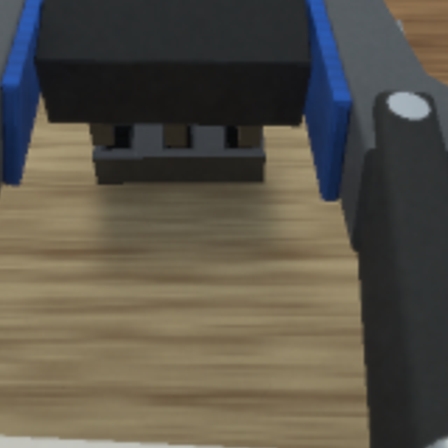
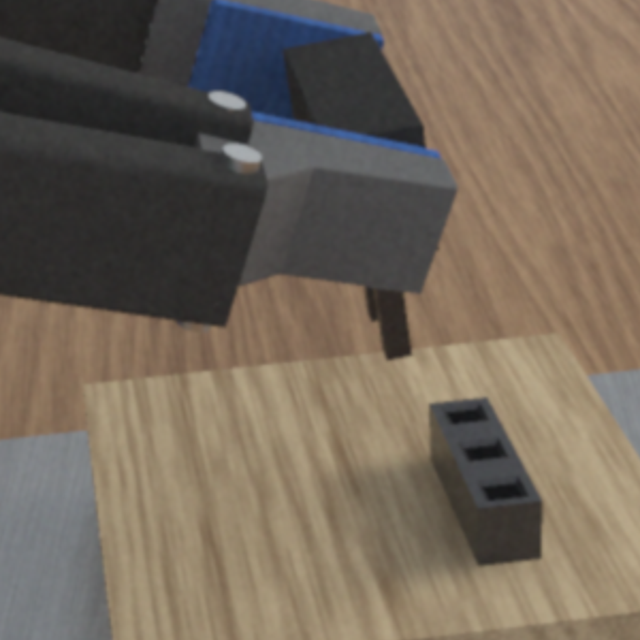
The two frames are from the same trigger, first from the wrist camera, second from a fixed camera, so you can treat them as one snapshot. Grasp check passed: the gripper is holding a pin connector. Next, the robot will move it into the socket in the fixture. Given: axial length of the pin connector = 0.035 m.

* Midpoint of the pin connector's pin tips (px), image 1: (176, 135)
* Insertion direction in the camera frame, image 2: [0.05, 0.89, 0.46]
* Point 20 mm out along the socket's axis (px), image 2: (482, 328)
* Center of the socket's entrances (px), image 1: (178, 134)
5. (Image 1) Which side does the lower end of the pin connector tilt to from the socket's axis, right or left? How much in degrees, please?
1° left
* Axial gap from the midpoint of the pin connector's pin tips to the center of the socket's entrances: 24 mm
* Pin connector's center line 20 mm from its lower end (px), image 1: (174, 75)
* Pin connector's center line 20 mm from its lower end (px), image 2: (363, 186)
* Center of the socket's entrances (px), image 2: (483, 449)
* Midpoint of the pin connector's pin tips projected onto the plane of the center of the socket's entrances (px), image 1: (182, 209)
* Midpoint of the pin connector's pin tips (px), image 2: (381, 314)
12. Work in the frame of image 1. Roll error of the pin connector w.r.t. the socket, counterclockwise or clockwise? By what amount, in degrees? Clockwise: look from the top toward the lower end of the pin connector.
1° clockwise
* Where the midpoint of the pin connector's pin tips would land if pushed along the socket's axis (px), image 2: (385, 463)
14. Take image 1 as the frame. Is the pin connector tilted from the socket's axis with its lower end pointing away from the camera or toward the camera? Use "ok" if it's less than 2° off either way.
Away
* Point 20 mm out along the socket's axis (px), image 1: (173, 74)
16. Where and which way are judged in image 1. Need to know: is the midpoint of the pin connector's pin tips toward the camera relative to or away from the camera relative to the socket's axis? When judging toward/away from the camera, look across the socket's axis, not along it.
Toward
